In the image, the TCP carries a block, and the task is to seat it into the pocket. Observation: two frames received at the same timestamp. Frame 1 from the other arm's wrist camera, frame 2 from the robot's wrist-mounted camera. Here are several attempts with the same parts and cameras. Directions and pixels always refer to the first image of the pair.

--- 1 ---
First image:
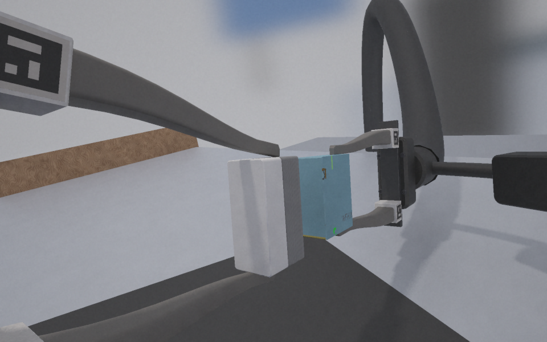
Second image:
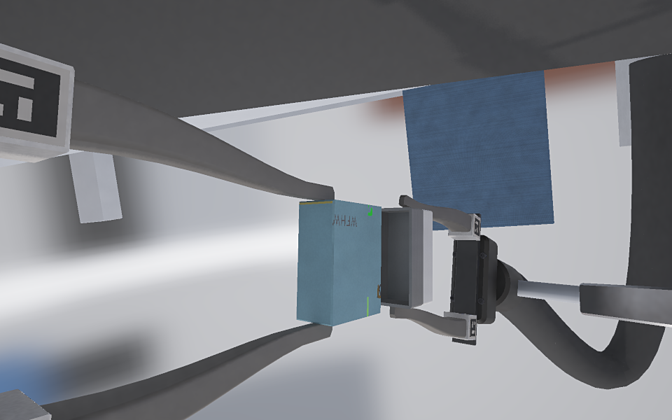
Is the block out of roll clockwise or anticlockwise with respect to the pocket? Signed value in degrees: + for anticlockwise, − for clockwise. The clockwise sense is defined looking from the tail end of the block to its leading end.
0
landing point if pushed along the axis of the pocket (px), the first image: [283, 206]

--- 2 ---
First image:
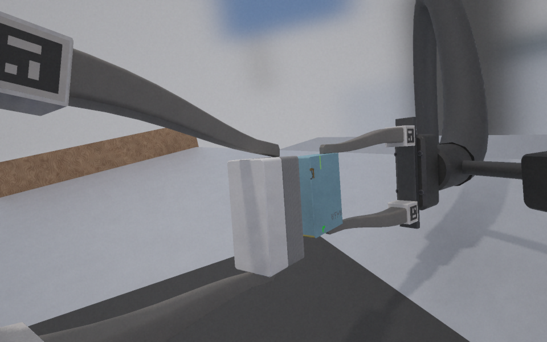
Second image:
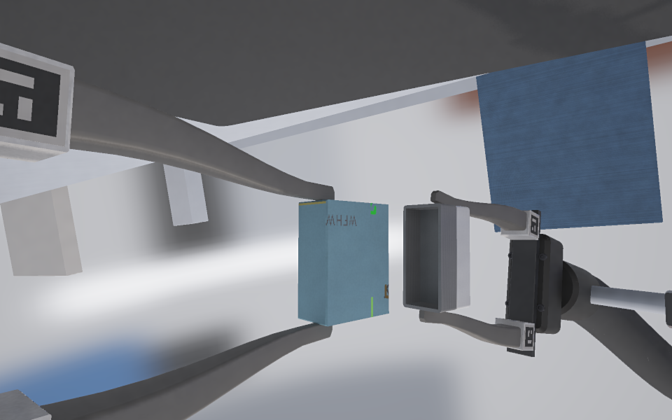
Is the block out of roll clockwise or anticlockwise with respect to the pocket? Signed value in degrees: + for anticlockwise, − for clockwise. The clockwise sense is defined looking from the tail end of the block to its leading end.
0
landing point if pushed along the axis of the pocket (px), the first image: [272, 205]

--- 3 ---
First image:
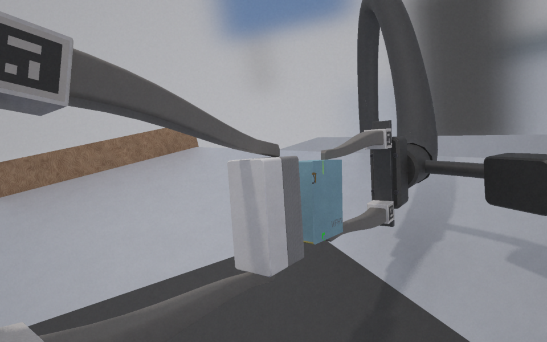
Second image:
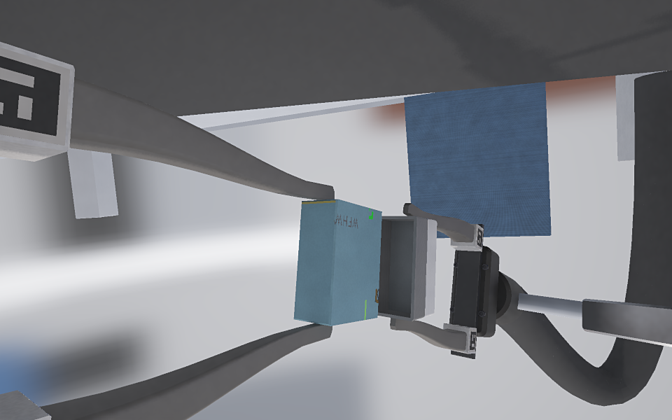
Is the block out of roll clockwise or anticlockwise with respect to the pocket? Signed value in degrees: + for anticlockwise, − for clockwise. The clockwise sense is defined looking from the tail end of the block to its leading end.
1
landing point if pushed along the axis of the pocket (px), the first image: [276, 209]

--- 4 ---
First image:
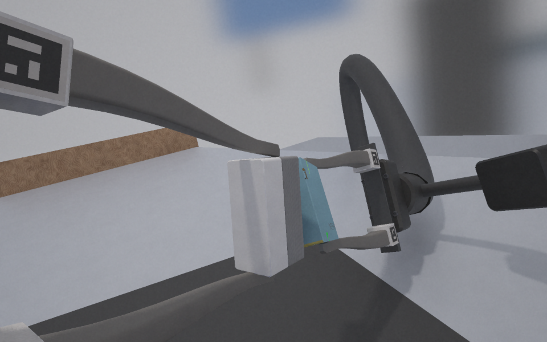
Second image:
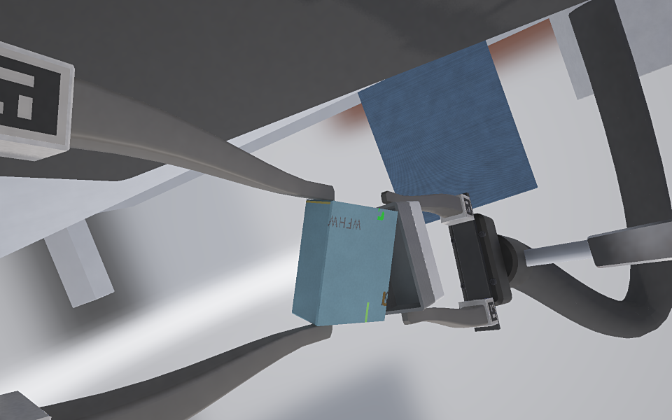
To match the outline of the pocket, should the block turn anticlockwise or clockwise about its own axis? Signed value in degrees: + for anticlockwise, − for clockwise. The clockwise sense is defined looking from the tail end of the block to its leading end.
19
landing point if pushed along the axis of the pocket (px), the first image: [283, 206]

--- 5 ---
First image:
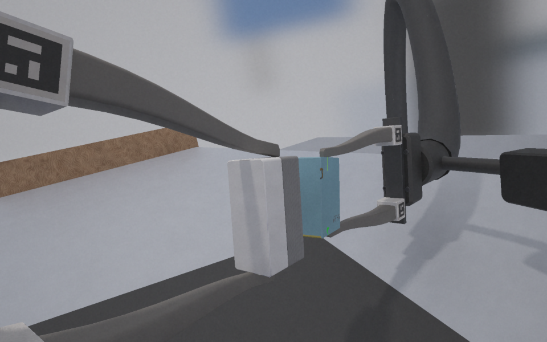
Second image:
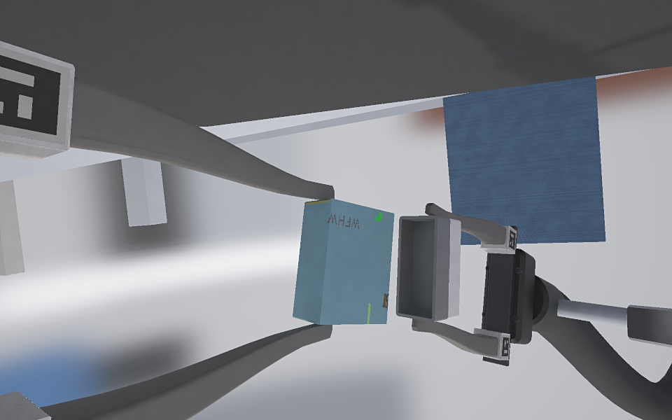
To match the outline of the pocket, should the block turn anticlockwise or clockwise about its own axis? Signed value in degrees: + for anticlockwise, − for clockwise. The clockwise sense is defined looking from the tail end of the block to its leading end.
-1
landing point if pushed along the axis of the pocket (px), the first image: [277, 205]

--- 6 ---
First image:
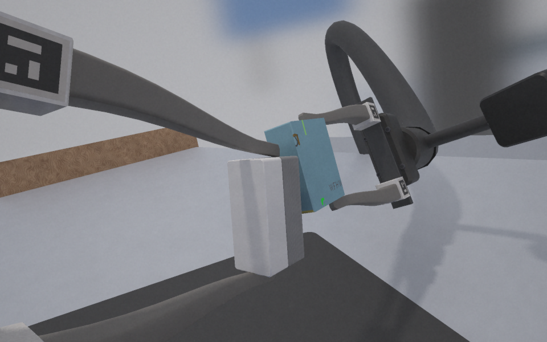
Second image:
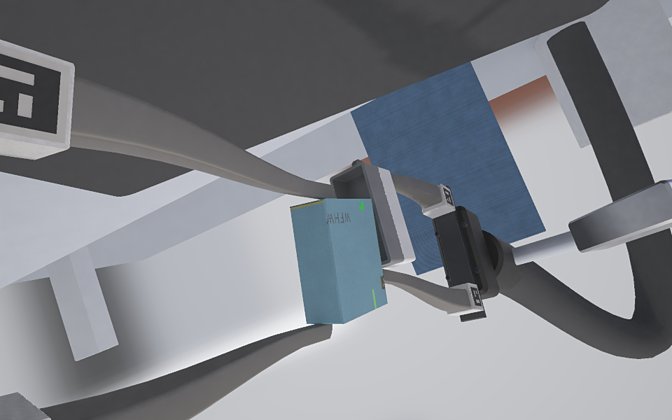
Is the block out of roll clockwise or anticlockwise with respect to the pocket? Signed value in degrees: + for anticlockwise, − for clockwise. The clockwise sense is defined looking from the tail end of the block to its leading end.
-11
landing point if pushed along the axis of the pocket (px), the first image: [282, 171]
